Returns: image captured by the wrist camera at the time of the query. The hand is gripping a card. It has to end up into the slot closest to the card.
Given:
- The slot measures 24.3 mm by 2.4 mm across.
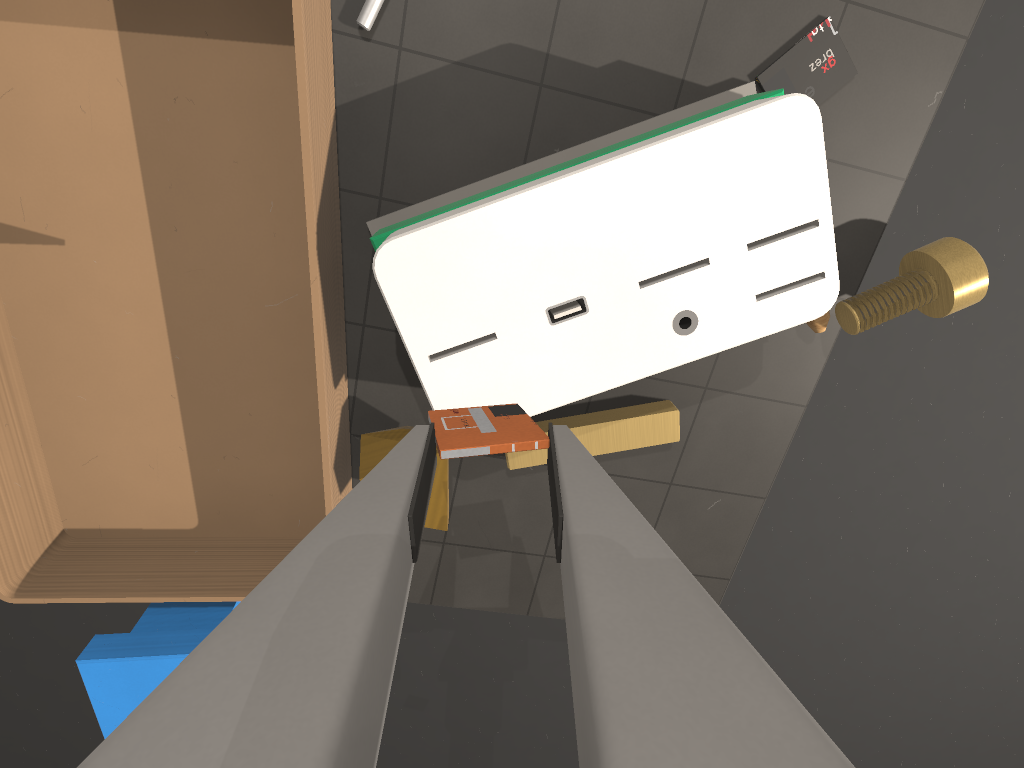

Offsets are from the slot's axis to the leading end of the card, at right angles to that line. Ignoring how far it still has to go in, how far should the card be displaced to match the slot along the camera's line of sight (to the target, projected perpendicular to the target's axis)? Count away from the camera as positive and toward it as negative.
-2.5 mm
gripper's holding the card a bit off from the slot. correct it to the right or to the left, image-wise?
to the left
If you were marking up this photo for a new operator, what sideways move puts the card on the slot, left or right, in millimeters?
Left, 2.7 mm
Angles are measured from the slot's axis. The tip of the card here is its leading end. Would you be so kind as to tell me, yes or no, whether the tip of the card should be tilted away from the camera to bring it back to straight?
No
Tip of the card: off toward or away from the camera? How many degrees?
Away, 9°
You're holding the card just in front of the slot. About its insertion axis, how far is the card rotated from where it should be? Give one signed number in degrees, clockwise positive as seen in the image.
+18°
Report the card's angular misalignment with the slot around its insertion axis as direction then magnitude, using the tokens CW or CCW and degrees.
CW 18
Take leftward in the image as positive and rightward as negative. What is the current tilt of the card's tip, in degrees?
8°
